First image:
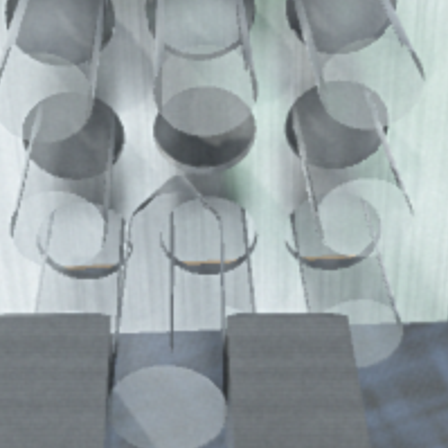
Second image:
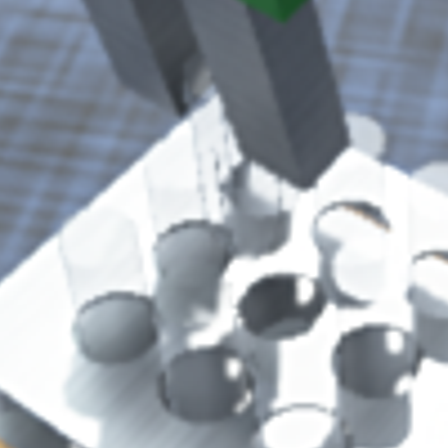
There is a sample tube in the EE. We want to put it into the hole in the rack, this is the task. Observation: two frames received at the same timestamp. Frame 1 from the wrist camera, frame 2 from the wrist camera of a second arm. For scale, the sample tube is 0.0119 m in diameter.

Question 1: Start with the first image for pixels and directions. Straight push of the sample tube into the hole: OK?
No. Shift the sample tube 4.0 mm right and 2.0 mm to the near side. Then slide it straight in.
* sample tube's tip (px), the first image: (177, 184)
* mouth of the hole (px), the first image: (204, 131)
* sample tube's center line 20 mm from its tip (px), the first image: (173, 280)
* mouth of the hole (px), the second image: (281, 304)
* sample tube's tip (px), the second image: (250, 261)
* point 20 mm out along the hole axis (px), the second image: (274, 221)
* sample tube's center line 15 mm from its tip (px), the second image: (241, 194)
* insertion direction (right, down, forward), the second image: [0.03, 0.74, 0.67]
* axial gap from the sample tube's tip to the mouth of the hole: 9.9 mm
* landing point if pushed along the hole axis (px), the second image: (254, 301)
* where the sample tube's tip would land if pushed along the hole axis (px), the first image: (177, 144)
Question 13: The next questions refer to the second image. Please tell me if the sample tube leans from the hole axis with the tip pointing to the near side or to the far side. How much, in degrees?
1.9° to the near side
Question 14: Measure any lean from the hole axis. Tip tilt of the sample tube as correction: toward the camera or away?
As correction, the tip should be tilted 1.9° away from the camera.
